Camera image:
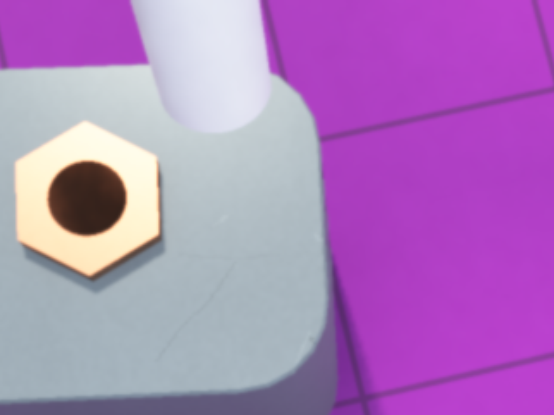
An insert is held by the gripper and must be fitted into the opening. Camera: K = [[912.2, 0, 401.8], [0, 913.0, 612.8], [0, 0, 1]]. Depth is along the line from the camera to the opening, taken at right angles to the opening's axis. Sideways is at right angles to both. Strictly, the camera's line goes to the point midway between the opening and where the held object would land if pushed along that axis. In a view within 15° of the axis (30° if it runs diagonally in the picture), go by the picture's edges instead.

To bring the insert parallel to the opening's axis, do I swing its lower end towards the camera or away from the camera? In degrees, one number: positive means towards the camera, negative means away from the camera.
-9
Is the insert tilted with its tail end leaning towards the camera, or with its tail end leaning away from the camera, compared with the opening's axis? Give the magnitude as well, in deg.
Away, 9°
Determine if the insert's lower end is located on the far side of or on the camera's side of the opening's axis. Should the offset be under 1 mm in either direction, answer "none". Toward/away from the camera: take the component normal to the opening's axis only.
Camera's side
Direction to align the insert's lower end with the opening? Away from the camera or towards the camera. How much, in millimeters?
Away, 14 mm
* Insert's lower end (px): (214, 86)
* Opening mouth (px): (87, 198)
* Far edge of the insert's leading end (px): (194, 44)
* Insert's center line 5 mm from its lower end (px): (200, 22)
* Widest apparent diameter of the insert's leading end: 113 px
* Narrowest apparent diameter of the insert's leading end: 92 px
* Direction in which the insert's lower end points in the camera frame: [-0.02, 0.25, 0.97]
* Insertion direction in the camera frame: [-0.03, 0.09, 1.00]
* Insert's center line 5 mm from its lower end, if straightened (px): (200, 33)
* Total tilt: 10°
